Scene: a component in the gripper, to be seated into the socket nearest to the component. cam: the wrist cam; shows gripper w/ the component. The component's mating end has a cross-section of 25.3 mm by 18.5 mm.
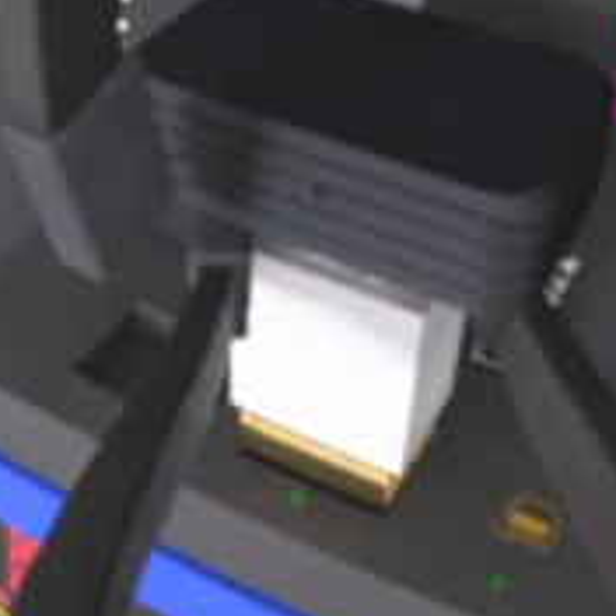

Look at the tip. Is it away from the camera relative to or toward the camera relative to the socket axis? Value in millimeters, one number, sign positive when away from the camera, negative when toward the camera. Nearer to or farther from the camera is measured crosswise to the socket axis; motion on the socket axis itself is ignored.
-4
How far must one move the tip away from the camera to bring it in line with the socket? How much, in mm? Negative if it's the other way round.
+4
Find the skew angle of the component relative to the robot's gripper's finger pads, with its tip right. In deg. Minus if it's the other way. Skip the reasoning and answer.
+1
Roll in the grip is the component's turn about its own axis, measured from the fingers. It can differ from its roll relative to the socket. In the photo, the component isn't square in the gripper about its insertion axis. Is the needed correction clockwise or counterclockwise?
Counterclockwise
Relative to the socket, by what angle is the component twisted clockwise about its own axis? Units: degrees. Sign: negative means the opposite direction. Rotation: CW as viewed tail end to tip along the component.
0
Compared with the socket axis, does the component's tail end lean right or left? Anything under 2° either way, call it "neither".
neither
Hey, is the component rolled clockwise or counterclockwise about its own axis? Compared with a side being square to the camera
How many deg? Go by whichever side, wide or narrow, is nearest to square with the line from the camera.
Clockwise, 24°
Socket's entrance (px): (337, 442)
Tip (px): (338, 440)
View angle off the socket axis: 39°
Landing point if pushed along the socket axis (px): (336, 459)
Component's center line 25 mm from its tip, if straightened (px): (348, 334)
